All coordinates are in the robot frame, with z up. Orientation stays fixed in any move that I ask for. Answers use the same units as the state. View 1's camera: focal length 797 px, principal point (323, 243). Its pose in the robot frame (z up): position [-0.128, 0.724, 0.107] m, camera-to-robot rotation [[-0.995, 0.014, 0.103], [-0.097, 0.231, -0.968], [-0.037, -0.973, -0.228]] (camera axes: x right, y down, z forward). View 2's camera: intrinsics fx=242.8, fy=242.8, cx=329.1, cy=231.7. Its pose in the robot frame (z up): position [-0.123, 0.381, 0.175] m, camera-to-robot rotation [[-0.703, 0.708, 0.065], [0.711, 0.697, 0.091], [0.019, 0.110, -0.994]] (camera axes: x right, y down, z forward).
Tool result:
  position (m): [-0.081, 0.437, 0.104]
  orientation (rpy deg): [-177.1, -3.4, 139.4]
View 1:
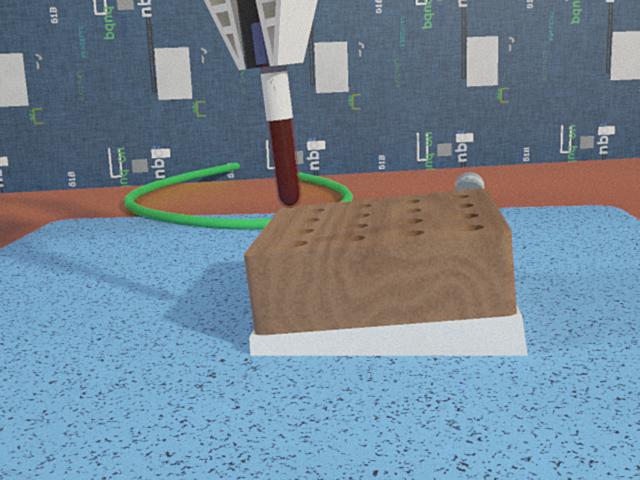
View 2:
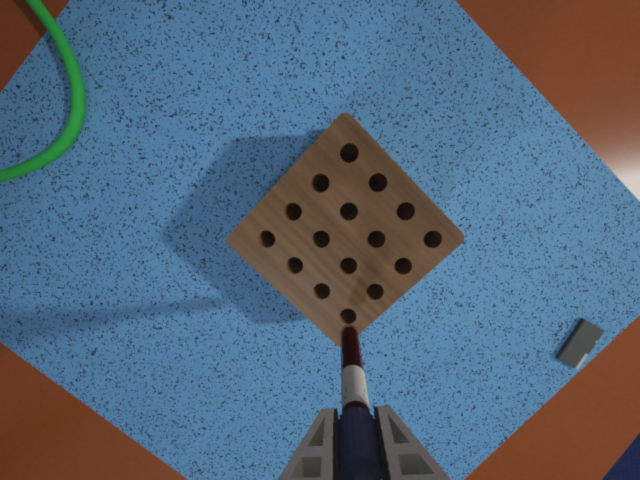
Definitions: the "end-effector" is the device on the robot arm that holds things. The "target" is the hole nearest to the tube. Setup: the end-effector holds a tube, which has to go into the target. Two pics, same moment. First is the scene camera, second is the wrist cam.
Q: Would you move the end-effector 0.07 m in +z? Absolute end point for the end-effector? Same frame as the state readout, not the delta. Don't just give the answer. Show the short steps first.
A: Now at [-0.081, 0.437, 0.104]
Move by [0.000, 0.000, 0.070]
x: -0.081 + 0.000 = -0.081
y: 0.437 + 0.000 = 0.437
z: 0.104 + 0.070 = 0.174
So: [-0.081, 0.437, 0.174]
